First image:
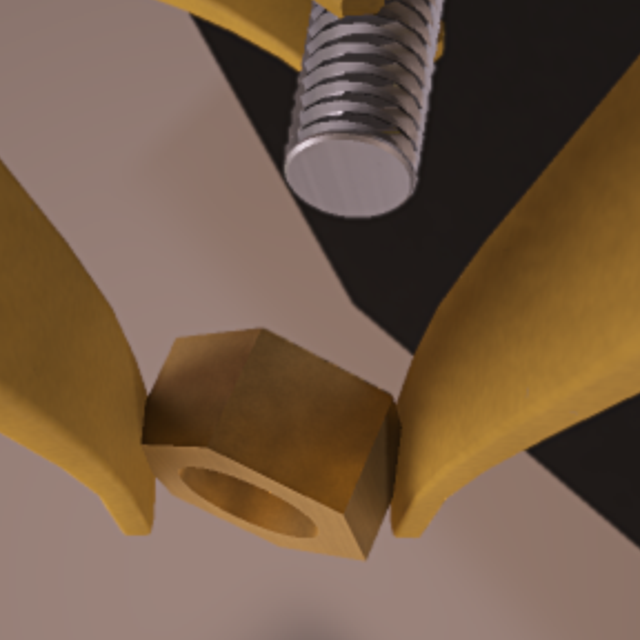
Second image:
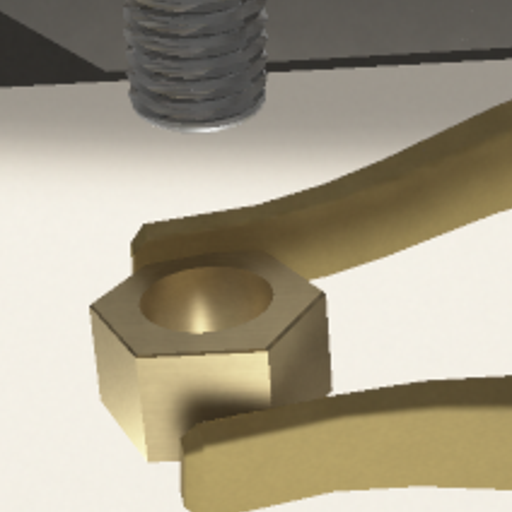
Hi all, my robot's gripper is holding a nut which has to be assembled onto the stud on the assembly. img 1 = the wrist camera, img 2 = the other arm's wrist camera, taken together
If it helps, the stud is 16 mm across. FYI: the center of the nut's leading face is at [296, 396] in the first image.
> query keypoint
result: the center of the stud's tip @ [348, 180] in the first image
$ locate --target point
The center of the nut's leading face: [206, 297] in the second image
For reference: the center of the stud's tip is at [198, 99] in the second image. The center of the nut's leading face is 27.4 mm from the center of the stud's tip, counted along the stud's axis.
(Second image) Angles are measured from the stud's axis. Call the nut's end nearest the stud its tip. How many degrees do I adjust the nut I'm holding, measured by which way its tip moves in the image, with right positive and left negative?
3.1°

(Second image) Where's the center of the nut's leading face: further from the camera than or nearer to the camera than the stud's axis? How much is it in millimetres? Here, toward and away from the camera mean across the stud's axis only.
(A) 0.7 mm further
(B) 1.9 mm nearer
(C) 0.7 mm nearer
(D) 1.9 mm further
B

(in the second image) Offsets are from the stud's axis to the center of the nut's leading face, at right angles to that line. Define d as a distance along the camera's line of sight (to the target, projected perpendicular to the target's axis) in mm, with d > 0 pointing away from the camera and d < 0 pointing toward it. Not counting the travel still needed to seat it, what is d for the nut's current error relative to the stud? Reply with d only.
-1.9

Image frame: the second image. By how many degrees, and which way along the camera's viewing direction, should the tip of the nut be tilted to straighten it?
13.6° toward the camera

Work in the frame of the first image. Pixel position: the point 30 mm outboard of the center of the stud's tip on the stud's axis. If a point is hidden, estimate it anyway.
[309, 420]

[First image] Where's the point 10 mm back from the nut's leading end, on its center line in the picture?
[261, 475]

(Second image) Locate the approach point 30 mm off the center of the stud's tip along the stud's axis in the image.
[205, 303]

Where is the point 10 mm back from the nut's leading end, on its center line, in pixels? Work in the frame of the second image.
[213, 369]

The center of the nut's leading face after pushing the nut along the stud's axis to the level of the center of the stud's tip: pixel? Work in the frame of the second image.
[199, 108]

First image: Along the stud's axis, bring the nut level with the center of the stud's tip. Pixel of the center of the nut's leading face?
[332, 180]
